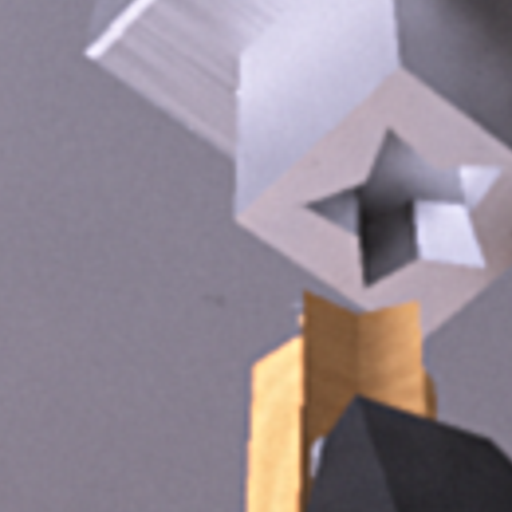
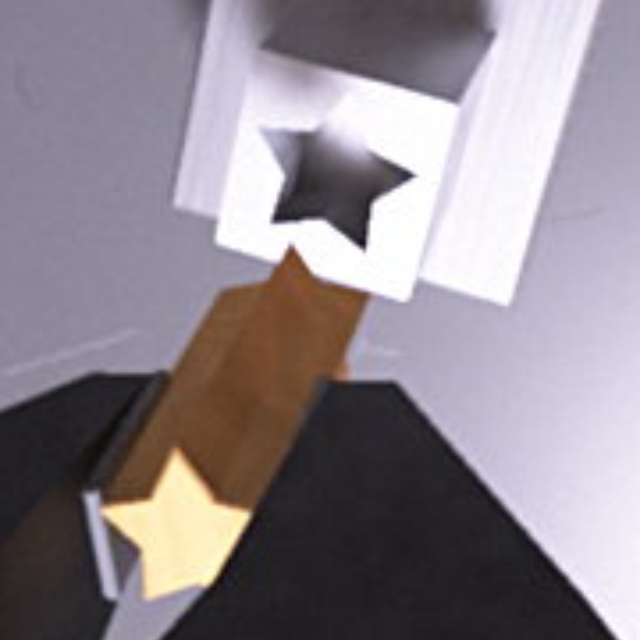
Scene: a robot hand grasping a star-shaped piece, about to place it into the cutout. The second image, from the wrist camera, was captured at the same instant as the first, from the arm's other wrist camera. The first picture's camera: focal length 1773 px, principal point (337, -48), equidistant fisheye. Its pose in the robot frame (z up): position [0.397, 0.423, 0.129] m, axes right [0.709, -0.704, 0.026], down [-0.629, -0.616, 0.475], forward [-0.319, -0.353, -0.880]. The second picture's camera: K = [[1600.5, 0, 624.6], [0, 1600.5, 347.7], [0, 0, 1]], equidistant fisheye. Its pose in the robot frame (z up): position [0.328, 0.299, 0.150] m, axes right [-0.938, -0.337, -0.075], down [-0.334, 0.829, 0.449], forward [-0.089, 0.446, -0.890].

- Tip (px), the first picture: (349, 350)
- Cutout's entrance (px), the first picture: (409, 213)
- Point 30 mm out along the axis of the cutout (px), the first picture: (436, 490)
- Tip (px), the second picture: (298, 311)
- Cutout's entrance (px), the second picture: (332, 176)
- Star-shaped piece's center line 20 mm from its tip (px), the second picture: (236, 437)
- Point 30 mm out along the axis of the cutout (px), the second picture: (235, 321)
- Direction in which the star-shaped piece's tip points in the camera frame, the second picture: [0.04, -0.46, 0.89]
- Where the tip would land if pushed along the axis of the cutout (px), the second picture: (347, 229)
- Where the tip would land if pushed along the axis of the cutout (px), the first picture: (342, 201)

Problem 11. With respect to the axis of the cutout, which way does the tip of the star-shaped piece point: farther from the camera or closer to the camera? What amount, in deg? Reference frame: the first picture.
1 degree closer

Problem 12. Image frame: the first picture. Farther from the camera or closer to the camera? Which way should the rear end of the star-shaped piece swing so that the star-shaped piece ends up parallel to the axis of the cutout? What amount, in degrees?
1 degree closer

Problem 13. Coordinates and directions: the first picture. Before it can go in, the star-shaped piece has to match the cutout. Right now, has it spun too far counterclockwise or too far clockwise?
counterclockwise

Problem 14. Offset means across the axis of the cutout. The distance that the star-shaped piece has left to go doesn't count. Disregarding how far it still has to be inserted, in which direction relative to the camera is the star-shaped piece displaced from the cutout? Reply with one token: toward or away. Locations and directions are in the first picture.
toward

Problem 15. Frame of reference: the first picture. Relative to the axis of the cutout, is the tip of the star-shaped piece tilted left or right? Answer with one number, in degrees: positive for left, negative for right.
-2
